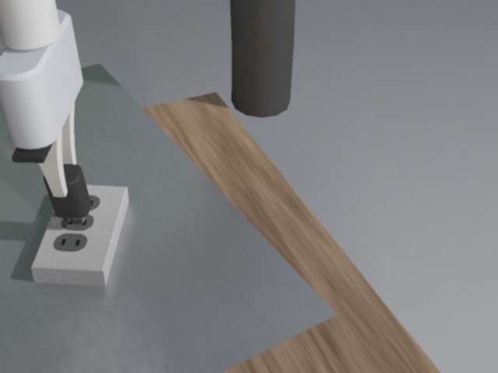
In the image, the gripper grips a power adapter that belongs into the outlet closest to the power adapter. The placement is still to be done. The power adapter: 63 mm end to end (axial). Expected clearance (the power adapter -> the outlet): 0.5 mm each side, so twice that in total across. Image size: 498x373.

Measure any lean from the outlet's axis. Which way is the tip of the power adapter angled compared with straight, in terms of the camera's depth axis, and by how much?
Away from the camera, 7°
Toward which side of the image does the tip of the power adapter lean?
Right
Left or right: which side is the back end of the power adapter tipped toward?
Left
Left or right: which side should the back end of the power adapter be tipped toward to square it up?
Right
